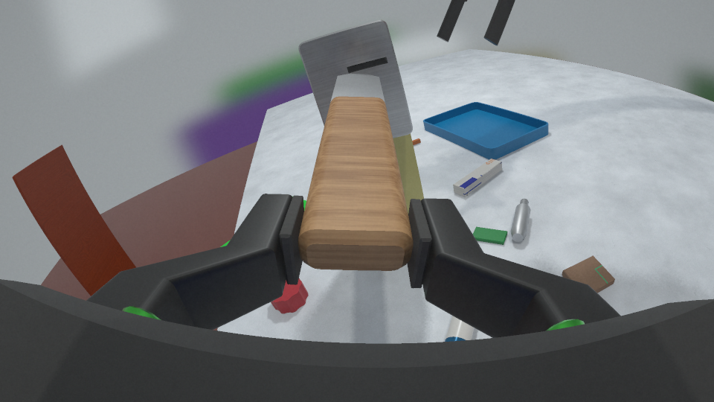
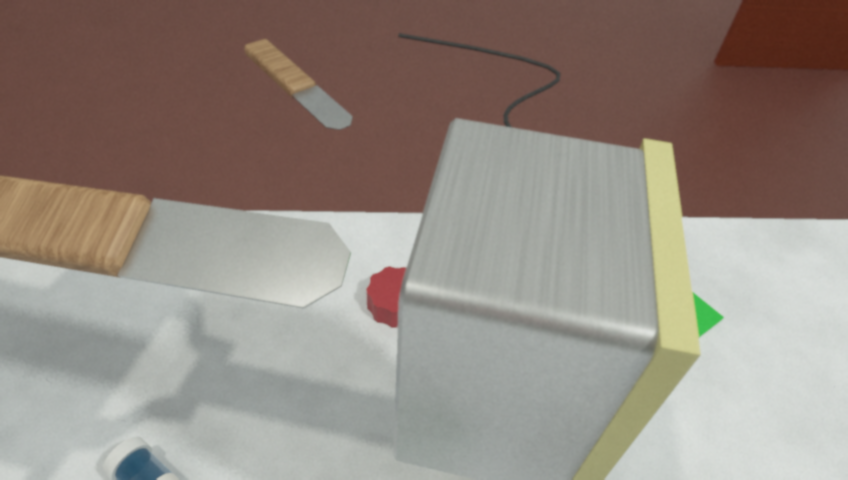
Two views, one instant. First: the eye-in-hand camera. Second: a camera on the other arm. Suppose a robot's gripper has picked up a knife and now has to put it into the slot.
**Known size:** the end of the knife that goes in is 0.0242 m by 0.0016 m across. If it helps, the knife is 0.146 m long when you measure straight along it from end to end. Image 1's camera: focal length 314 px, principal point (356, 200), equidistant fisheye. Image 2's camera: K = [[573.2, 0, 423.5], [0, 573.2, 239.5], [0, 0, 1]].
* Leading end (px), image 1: (358, 74)
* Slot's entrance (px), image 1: (367, 64)
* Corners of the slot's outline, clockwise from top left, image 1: (346, 67), (386, 56), (388, 63), (348, 73)
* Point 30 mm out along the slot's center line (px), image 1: (368, 70)
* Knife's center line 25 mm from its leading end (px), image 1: (358, 85)
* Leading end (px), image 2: (346, 268)
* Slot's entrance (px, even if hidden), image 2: (414, 298)
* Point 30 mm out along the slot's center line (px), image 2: (297, 275)
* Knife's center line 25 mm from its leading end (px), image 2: (257, 255)
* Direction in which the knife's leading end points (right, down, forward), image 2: [0.97, 0.14, -0.19]
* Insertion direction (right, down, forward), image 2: [0.98, 0.19, -0.10]
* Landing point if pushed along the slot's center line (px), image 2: (419, 283)
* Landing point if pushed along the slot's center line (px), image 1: (358, 70)

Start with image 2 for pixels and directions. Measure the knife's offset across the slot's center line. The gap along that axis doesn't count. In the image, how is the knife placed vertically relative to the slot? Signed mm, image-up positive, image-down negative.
+4 mm

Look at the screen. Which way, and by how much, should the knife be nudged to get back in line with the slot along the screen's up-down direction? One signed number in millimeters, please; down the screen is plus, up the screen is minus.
+4 mm

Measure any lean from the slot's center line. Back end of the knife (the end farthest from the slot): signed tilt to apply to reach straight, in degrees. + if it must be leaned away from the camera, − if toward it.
-5°

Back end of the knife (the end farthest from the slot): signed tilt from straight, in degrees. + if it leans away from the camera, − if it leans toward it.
5°

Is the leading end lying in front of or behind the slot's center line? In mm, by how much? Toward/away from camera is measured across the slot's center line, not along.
5 mm behind

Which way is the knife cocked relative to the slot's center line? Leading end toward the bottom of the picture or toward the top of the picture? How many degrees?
2° up

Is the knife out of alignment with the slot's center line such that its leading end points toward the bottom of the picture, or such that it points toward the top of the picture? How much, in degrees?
2° up

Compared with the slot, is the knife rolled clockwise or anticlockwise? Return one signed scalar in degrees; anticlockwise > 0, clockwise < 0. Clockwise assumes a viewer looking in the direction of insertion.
-17

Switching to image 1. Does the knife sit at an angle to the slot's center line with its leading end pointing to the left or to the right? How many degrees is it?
0°
